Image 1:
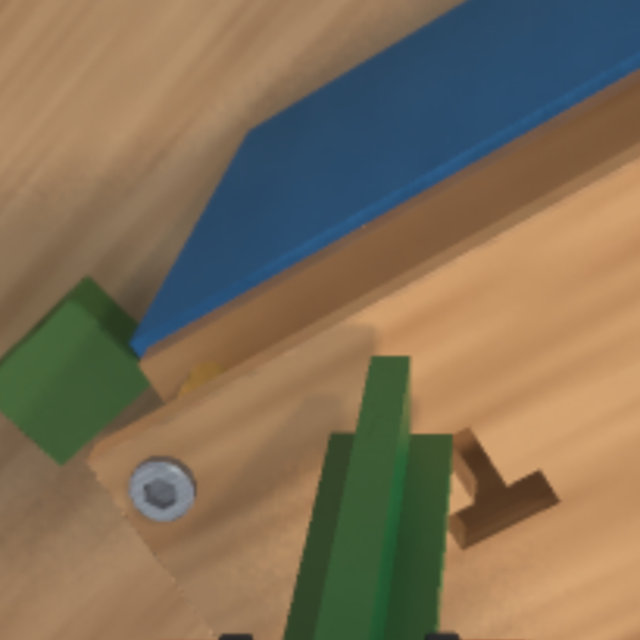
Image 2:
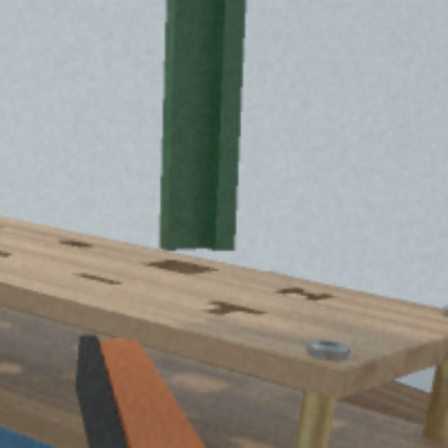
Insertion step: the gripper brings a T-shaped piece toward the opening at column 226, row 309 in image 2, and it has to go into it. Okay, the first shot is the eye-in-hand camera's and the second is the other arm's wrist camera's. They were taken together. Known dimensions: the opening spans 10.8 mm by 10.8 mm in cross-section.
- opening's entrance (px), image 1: (481, 481)
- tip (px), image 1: (391, 414)
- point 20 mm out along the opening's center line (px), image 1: (464, 583)
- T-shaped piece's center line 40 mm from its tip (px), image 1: (359, 610)
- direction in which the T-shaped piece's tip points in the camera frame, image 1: [0.04, -0.45, 0.89]
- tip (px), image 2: (191, 247)
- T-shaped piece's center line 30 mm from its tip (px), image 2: (198, 65)
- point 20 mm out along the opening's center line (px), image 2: (242, 199)
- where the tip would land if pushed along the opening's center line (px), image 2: (182, 318)
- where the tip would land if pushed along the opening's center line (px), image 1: (406, 358)

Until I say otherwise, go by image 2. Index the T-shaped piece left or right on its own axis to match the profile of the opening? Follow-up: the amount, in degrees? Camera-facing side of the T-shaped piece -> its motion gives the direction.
right, 31.1°

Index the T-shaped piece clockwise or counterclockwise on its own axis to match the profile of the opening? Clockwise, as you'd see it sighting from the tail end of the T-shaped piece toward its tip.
counterclockwise

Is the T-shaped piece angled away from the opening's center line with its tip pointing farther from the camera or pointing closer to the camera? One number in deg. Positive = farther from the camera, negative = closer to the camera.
-0.7

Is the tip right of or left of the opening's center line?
left

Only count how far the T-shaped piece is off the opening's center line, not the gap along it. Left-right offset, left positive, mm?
7 mm

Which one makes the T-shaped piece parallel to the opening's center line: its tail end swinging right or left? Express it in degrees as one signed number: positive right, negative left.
5.5

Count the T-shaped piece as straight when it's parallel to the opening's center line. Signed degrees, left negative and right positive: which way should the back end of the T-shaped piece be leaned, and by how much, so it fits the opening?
+5.5°

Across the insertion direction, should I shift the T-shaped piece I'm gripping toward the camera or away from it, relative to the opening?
I should shift it away from the camera.
